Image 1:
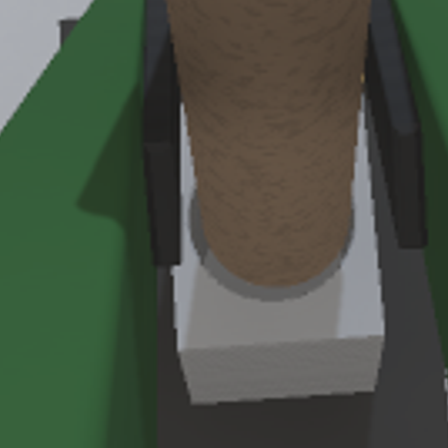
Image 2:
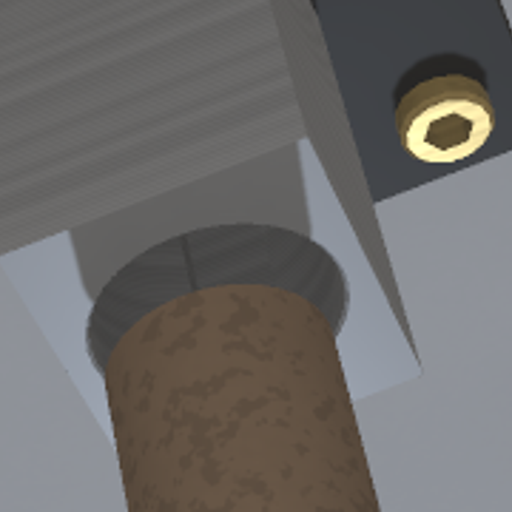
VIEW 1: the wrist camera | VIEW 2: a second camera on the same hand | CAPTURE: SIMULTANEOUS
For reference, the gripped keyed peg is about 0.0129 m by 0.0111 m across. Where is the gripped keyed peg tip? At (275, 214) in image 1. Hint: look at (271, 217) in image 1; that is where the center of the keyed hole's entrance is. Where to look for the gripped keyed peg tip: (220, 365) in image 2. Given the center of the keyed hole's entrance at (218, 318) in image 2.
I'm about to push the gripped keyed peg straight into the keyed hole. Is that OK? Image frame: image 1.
Yes. It's lined up and straight, so slide it straight in.

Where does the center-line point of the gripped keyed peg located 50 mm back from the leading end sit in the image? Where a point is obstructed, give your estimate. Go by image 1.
(268, 8)

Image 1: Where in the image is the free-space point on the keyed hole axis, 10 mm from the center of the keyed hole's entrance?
(269, 186)

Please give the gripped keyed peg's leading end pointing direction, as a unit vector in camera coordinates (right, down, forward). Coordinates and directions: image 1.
[0.04, 0.37, 0.93]

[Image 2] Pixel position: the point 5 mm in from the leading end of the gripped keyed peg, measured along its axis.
(239, 447)

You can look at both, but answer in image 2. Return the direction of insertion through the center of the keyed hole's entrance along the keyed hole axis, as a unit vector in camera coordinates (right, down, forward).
[-0.22, -0.59, 0.78]

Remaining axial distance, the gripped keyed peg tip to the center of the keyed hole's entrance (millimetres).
3.2 mm

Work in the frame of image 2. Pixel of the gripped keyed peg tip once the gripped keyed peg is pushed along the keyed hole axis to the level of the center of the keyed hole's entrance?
(209, 314)

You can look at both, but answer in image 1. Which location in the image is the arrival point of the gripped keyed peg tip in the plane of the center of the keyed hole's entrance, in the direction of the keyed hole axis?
(276, 224)
